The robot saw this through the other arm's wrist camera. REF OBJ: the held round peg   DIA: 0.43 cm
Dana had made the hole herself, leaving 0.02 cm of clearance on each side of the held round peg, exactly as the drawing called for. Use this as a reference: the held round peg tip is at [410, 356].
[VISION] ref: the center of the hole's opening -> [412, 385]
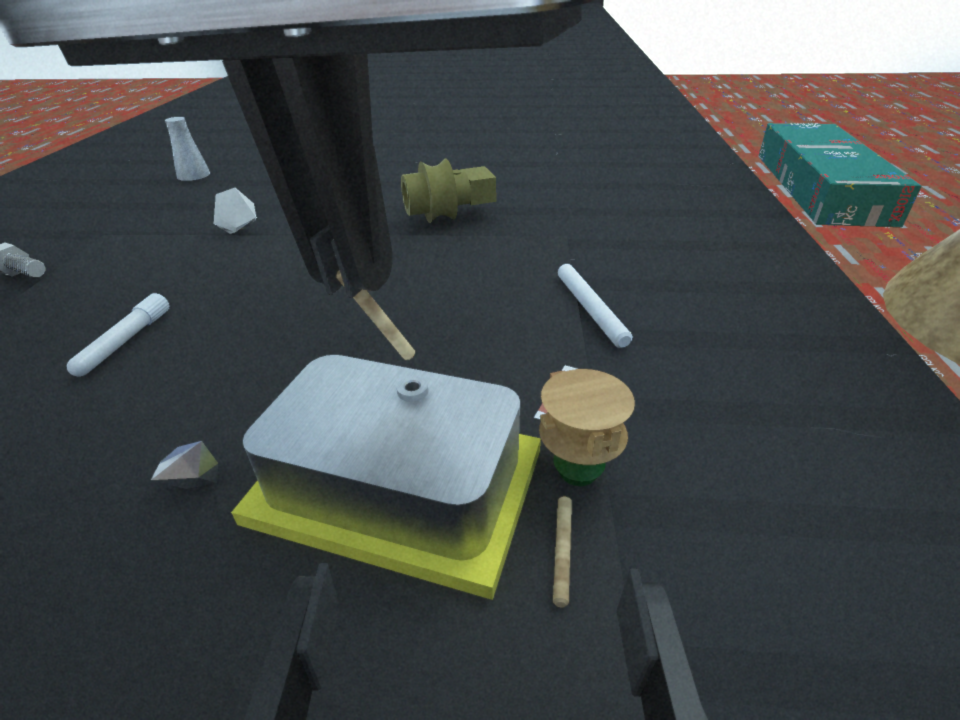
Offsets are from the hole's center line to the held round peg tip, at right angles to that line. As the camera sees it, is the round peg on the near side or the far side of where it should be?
the far side

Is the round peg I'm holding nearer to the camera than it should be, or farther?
It's farther than it should be.

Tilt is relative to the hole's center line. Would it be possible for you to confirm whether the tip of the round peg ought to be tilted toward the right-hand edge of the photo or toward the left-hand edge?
It ought to be tilted toward the left-hand edge.

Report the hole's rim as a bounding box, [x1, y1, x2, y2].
[404, 380, 419, 390]

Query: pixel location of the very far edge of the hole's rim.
[411, 380]

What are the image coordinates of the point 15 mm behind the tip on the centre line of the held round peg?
[383, 323]

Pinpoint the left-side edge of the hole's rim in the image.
[404, 386]

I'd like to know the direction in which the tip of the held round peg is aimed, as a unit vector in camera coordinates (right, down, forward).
[0.47, 0.66, 0.59]

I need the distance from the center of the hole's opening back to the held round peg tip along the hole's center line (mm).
8 mm

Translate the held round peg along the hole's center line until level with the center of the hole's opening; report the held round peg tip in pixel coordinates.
[413, 376]

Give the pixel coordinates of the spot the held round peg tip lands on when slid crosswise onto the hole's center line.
[409, 364]
